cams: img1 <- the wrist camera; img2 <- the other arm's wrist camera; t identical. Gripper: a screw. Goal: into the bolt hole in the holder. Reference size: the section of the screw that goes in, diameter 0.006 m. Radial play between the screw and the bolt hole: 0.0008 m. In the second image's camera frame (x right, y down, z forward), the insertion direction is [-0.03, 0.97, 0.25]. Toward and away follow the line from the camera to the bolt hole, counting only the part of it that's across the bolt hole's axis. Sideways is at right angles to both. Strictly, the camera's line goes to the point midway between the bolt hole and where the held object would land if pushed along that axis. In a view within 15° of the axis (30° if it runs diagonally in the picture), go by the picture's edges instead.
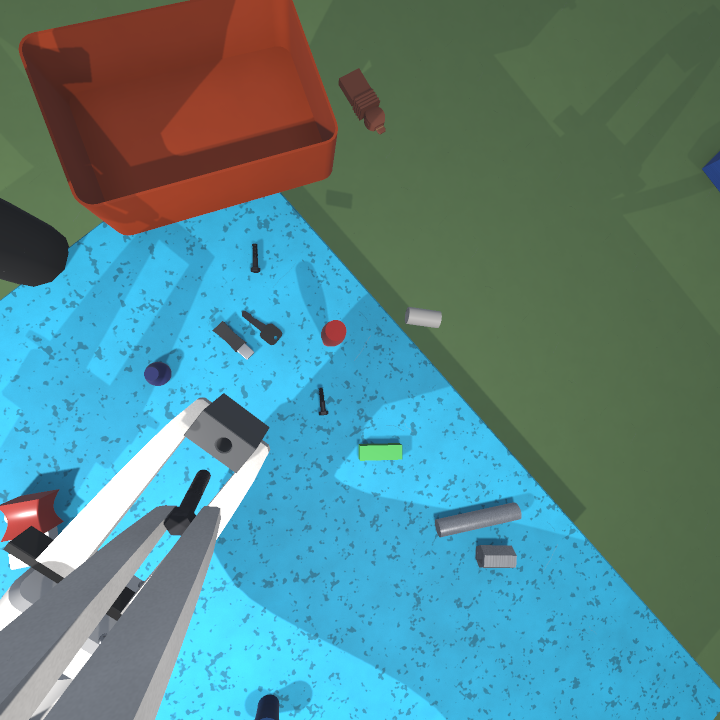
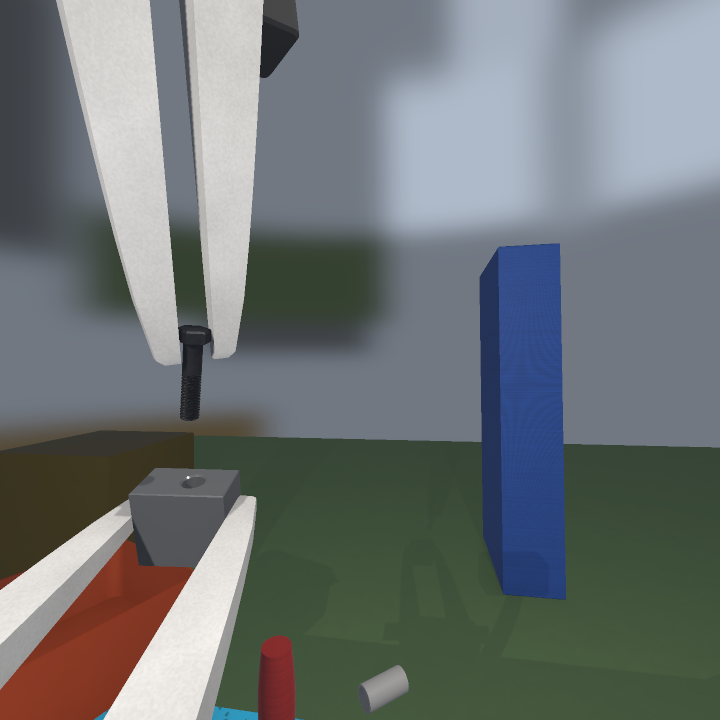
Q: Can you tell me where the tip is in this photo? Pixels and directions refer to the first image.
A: (203, 475)
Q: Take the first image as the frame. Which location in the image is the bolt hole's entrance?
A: (223, 445)
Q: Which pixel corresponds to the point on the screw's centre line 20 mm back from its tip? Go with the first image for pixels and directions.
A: (188, 506)
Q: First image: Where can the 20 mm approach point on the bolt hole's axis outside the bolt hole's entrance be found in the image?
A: (207, 464)
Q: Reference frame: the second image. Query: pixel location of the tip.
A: (189, 417)
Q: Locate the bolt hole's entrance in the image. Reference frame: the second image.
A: (193, 481)
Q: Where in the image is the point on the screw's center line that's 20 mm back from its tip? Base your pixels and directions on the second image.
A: (192, 359)
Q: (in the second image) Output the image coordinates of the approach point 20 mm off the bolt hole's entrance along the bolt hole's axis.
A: (188, 428)
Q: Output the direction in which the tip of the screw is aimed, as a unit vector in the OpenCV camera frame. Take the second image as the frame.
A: [-0.16, 0.95, 0.26]
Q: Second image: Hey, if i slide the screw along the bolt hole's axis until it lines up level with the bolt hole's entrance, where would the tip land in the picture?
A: (196, 484)
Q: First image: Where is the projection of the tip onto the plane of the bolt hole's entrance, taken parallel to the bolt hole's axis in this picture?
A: (224, 449)
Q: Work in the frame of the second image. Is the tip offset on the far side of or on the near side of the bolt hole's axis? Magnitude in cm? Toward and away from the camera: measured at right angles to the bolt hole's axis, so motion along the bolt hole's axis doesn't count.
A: 0.23 cm to the near side
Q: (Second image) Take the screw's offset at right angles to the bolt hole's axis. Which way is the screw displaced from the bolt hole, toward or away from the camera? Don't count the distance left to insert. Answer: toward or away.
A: toward
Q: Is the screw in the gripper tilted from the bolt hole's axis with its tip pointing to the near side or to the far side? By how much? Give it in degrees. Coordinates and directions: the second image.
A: 4° to the far side
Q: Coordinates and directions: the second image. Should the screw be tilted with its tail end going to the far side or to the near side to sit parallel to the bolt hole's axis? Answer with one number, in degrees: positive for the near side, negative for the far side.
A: -4
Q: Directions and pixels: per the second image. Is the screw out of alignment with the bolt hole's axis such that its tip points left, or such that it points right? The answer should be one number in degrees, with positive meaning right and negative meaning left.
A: -7
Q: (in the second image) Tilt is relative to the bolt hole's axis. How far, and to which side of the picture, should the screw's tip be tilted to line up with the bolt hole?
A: 7° to the right
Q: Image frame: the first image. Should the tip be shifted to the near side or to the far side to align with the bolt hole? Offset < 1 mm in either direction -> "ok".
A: near side
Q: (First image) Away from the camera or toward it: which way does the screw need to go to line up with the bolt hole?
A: toward
